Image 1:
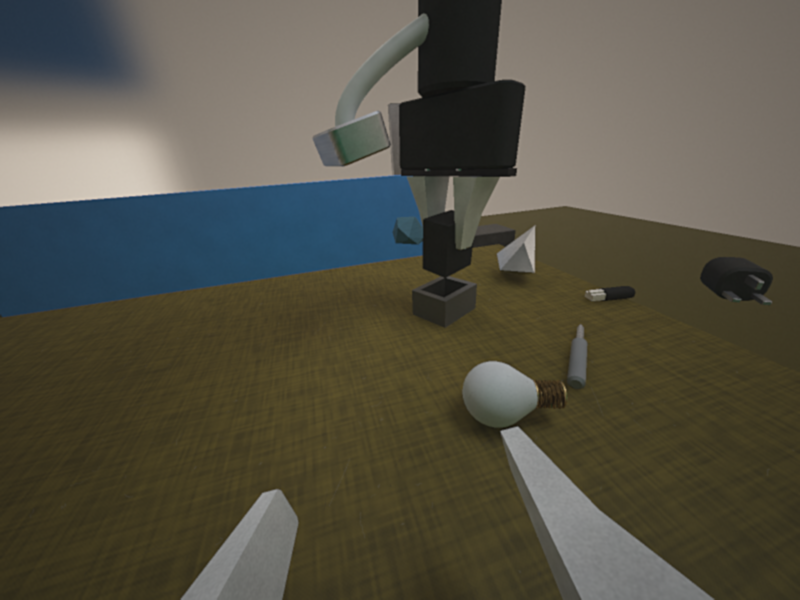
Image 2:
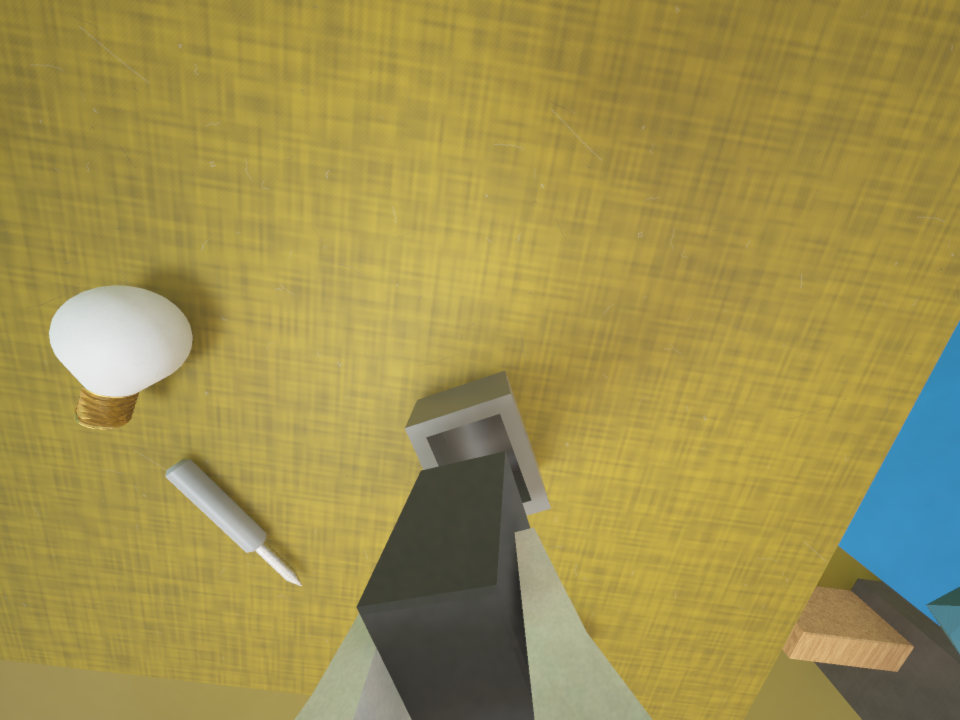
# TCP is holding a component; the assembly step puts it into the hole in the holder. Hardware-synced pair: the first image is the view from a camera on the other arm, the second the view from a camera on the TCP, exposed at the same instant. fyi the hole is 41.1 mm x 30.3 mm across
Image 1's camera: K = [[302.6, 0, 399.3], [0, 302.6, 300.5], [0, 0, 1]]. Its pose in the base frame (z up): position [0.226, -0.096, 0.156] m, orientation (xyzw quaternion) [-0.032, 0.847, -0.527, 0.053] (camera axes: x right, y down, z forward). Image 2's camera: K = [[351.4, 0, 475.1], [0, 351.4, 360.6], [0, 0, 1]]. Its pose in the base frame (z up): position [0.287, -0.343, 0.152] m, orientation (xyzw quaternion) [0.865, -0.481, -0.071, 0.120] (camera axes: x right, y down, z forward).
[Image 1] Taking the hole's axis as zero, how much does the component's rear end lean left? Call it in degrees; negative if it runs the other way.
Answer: -3

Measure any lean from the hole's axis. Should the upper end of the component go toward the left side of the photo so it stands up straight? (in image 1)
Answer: Yes

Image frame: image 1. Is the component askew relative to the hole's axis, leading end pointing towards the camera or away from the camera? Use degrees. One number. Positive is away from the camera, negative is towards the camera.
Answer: 6

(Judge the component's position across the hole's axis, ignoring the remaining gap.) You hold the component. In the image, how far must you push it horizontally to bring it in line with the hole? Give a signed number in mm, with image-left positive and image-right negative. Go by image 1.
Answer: +1.8 mm

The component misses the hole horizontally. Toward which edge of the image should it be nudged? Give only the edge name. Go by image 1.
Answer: left

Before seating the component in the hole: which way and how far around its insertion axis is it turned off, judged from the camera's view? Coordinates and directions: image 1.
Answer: clockwise 2°

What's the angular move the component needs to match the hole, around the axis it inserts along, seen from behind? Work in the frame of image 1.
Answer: 2 degrees counterclockwise

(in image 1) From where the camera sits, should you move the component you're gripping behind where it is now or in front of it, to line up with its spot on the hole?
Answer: In front

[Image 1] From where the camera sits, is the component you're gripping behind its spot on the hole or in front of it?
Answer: Behind

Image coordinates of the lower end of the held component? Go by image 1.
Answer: (446, 267)

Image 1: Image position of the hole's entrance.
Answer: (444, 286)

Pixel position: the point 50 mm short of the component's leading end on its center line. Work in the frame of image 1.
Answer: (449, 218)

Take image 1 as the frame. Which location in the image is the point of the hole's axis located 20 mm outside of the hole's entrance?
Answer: (444, 268)

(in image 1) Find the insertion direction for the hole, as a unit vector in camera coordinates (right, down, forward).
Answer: [0.06, 0.90, 0.44]

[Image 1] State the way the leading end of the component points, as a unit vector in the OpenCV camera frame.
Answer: [0.02, 0.85, 0.53]

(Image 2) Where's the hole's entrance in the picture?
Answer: (480, 469)

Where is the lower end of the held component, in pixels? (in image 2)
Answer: (480, 510)

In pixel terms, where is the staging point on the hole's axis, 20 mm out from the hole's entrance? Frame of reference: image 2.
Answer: (480, 503)

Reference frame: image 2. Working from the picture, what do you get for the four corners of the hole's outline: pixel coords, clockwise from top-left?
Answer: (426, 437), (500, 413), (531, 500), (462, 520)

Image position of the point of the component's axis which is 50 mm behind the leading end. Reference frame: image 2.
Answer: (457, 670)

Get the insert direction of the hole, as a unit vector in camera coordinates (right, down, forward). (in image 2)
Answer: [0.01, -0.28, 0.96]

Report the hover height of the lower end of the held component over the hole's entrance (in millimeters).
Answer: 20.9 mm

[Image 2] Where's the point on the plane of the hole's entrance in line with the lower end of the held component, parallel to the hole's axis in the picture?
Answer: (480, 474)

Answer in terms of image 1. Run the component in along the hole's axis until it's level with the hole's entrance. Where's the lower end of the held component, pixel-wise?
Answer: (446, 286)
